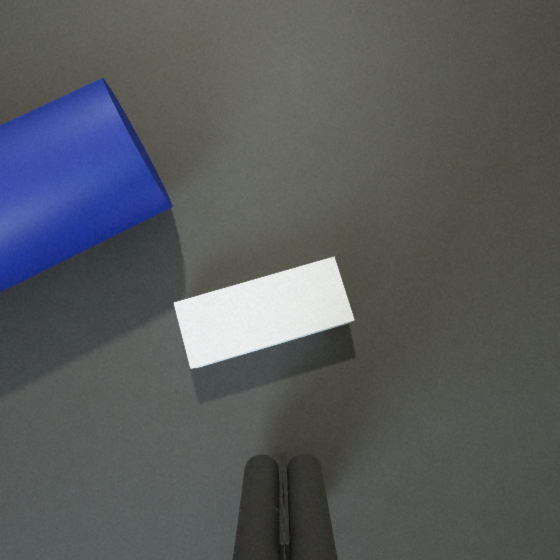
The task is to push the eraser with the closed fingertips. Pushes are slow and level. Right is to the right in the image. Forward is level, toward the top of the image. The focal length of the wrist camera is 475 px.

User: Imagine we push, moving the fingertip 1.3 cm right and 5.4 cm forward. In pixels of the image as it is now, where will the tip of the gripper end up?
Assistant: (325, 303)

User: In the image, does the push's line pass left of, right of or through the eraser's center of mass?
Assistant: Right of it

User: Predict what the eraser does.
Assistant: It slides, and turns counterclockwise by about 35° (seen from above).

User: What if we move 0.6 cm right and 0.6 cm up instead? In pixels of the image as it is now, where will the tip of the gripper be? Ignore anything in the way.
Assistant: (306, 495)
